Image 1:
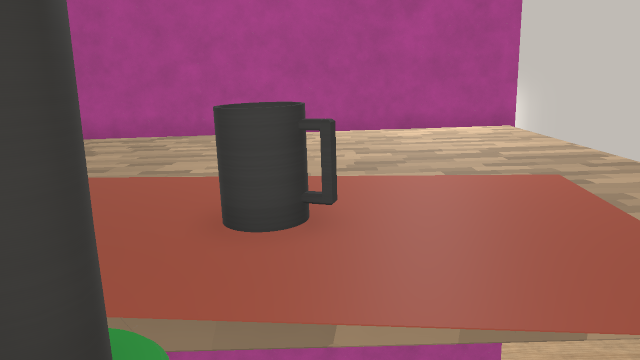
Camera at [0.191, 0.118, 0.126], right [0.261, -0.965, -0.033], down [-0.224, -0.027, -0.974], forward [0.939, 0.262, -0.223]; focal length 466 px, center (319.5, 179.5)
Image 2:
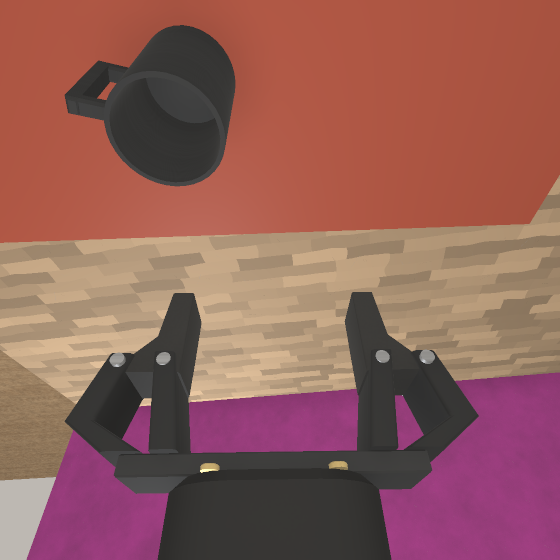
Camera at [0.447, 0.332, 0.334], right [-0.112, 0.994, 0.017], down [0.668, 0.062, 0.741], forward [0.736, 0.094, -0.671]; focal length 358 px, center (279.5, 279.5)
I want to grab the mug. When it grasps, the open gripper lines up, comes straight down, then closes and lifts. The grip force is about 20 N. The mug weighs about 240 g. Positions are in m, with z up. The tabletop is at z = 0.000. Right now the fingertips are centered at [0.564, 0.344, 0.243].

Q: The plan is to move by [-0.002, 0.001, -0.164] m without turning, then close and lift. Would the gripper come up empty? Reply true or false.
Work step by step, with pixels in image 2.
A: Open fingertips: [231, 124] and [317, 125]
Their height above the table: 0.078 m
Way in: a finger hits the mug at [220, 146].
Answer: true

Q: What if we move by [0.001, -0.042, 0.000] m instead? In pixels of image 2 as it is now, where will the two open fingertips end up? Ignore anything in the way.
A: [93, 305] and [247, 303]

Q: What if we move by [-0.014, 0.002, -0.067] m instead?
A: [218, 187] and [340, 187]

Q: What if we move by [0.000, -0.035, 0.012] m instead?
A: [100, 329] and [263, 328]

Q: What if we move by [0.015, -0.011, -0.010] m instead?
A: [179, 310] and [314, 309]
